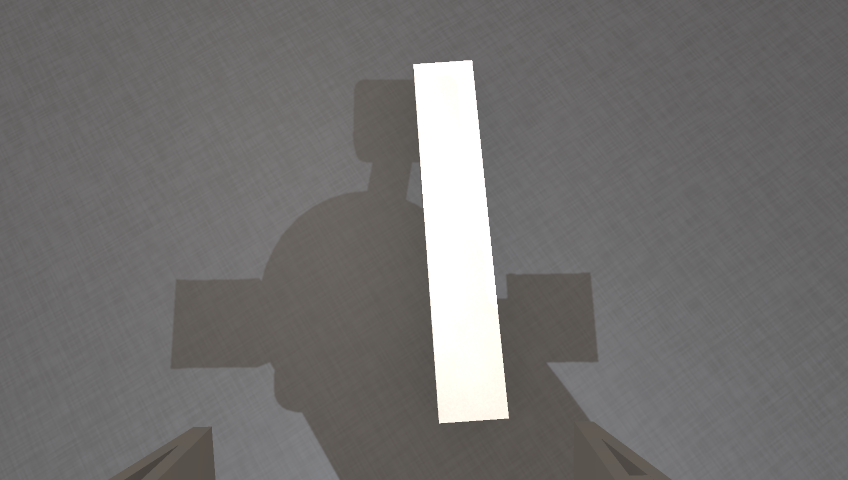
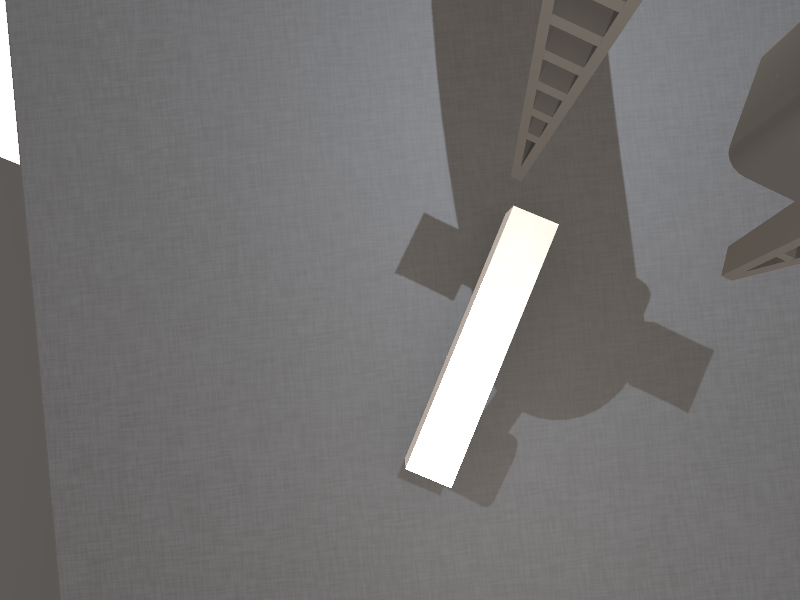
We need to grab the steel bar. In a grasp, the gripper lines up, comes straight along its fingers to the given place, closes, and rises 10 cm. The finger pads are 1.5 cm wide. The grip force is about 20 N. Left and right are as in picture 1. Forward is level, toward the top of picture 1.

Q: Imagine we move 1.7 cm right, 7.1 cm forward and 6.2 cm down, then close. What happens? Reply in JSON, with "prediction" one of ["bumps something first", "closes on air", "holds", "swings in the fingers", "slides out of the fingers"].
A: {"prediction": "holds"}

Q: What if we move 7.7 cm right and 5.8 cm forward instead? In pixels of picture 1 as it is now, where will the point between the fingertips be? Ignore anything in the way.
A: (674, 226)
